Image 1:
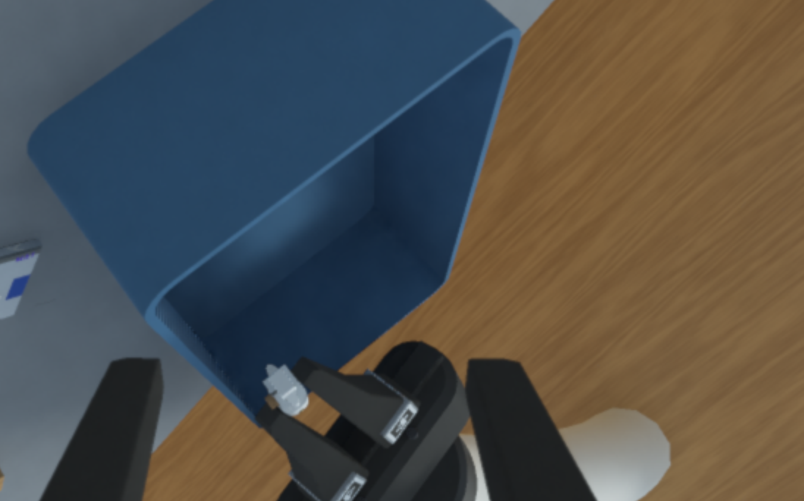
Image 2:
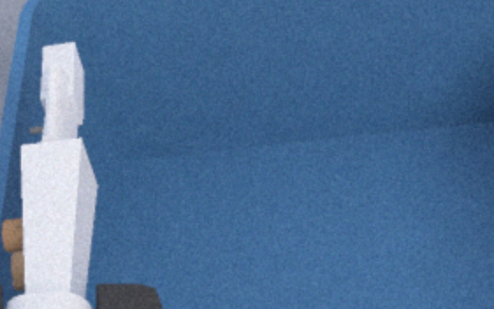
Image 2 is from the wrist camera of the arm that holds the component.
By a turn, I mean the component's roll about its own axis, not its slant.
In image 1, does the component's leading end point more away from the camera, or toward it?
Toward
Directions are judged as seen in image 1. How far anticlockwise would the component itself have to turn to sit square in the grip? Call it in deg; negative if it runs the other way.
+14
